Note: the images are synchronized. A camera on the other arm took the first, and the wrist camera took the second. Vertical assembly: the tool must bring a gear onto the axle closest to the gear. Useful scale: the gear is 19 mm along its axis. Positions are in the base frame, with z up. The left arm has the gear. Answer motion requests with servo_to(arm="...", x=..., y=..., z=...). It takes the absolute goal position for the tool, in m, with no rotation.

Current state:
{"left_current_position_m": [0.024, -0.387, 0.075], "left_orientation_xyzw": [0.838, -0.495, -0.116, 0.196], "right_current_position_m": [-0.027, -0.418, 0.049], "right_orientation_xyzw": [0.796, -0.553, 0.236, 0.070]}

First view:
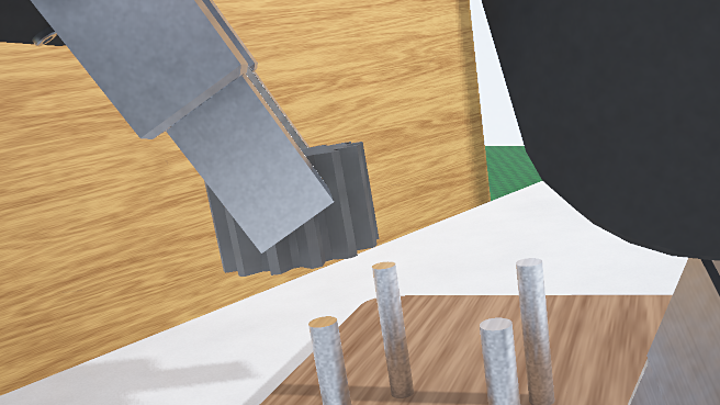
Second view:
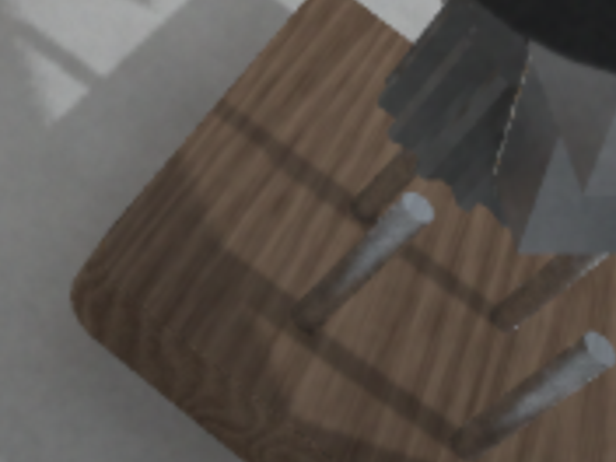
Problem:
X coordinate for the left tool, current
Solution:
0.024
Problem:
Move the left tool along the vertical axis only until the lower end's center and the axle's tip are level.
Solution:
servo_to(arm="left", x=0.024, y=-0.387, z=0.060)
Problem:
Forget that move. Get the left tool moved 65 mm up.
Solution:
servo_to(arm="left", x=0.024, y=-0.387, z=0.140)
